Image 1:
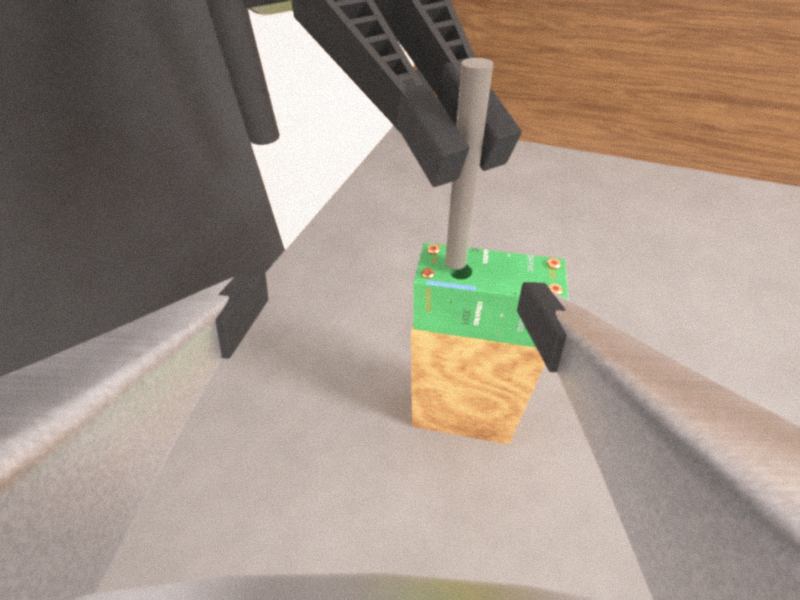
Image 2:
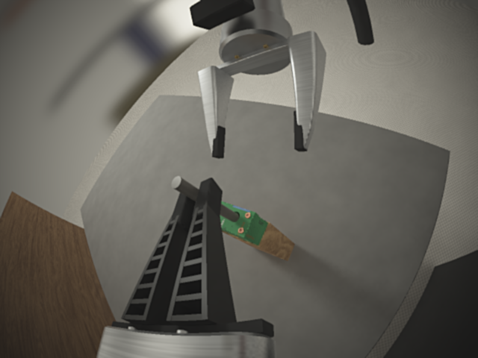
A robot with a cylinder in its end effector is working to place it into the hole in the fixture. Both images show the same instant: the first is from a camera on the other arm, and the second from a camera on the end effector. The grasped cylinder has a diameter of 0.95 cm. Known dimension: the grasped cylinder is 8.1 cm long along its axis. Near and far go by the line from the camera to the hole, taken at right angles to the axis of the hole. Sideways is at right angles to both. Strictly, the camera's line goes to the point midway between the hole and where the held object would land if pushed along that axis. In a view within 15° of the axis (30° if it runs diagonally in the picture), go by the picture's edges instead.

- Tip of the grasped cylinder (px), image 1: (455,262)
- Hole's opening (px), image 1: (460,271)
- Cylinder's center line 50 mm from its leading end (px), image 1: (467,157)
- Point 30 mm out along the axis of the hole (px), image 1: (466,217)
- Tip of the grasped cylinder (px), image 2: (234,217)
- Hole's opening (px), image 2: (234,216)
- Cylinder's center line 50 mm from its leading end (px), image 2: (202,198)
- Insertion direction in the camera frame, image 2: [0.47, 0.47, 0.75]
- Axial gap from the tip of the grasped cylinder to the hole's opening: 3.2 mm
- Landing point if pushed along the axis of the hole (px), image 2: (236,218)
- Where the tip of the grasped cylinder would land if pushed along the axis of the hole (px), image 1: (455,267)
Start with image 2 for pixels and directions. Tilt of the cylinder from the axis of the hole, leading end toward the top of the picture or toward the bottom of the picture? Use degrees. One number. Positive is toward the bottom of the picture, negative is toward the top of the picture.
-2
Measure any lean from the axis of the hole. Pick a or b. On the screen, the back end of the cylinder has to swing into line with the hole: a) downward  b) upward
b
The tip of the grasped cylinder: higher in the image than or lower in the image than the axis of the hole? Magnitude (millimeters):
Lower, 1.4 mm
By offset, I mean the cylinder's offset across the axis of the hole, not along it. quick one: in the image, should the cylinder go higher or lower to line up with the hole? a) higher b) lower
a
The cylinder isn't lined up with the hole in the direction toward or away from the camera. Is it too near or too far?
Too near
